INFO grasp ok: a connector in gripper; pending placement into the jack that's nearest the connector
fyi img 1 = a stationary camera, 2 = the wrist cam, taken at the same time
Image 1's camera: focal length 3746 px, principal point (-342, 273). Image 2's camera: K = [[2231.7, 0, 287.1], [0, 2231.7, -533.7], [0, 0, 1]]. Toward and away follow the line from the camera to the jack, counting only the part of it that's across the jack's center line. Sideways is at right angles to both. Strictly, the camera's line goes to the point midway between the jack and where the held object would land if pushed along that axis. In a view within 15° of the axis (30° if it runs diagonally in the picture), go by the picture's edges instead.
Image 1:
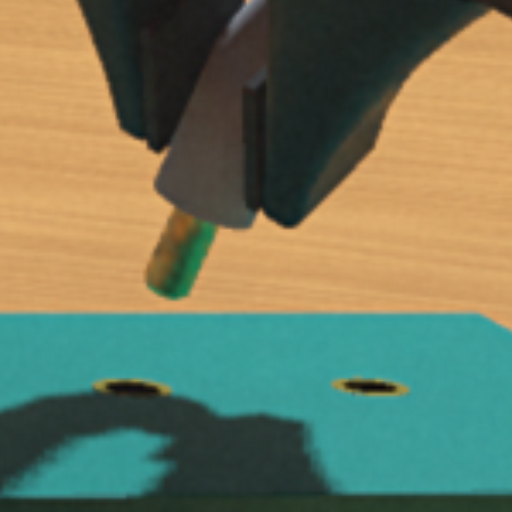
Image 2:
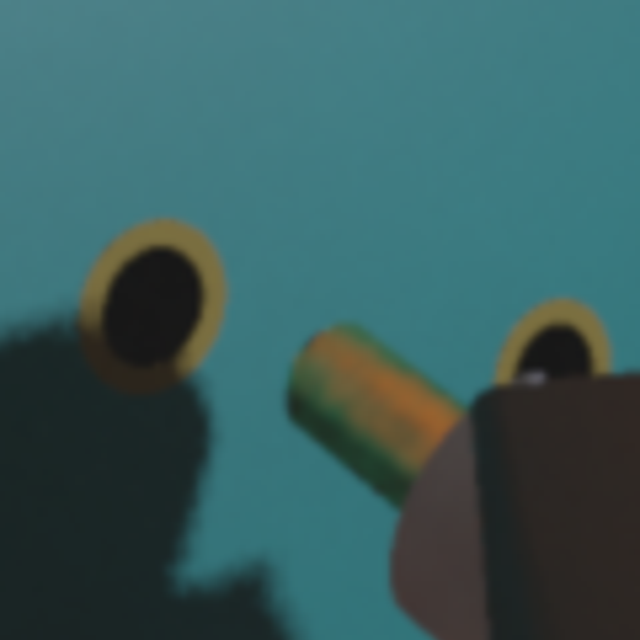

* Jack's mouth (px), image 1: (132, 388)
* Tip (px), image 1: (163, 291)
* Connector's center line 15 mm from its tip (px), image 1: (217, 171)
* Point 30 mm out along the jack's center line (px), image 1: (150, 119)
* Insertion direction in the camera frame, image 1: [-0.04, 0.98, 0.20]
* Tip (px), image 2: (316, 365)
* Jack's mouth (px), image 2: (153, 306)
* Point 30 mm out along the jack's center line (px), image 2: (521, 503)
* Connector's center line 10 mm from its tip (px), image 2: (466, 485)
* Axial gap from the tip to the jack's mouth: 10.8 mm
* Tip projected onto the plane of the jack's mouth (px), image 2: (201, 306)
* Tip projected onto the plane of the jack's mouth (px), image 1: (156, 387)
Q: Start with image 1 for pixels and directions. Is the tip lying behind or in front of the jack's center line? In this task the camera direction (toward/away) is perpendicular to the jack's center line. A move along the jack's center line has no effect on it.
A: Behind
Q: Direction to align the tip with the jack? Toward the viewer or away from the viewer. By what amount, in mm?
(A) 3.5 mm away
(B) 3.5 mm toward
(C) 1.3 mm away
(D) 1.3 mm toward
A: D
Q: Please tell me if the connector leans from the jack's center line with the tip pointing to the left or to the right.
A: Left
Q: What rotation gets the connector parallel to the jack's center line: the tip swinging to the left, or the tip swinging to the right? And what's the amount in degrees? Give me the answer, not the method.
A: 19 degrees right
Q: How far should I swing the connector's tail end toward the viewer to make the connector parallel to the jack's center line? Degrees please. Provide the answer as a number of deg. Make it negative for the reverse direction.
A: -8
